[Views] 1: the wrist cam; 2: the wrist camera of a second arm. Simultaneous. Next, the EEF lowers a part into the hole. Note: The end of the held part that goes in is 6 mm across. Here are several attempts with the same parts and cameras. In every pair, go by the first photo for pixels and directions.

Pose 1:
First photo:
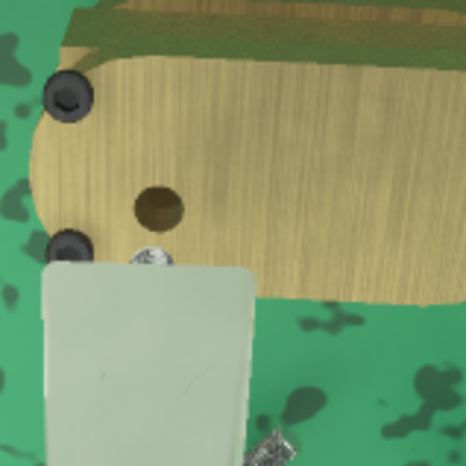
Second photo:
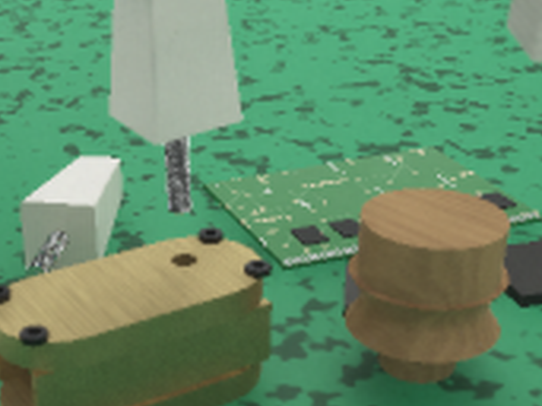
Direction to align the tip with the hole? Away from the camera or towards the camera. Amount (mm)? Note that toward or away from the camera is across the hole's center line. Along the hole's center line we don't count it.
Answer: 1.6 mm towards
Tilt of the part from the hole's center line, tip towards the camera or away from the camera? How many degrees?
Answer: 2 degrees away
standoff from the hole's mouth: 13.5 mm

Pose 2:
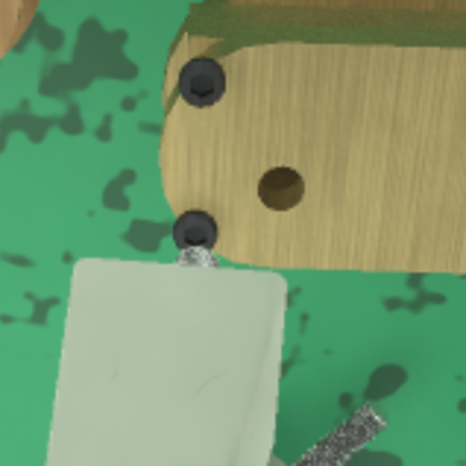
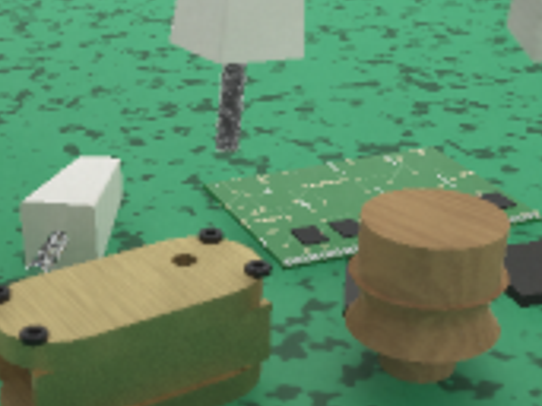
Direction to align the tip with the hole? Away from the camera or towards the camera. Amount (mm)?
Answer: 1.9 mm away
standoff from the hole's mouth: 27.1 mm

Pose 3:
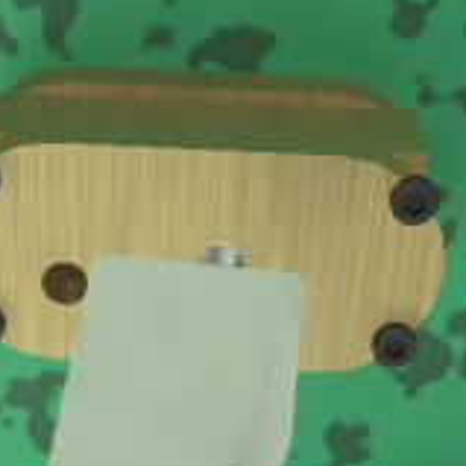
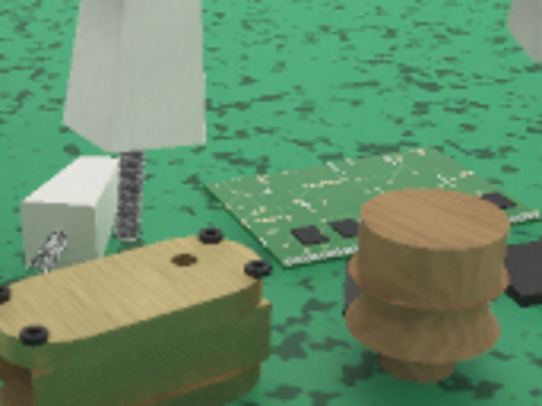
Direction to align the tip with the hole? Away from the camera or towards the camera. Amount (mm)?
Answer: 15.3 mm away
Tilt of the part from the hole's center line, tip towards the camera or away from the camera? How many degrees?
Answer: 2 degrees towards
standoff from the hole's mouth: 17.7 mm
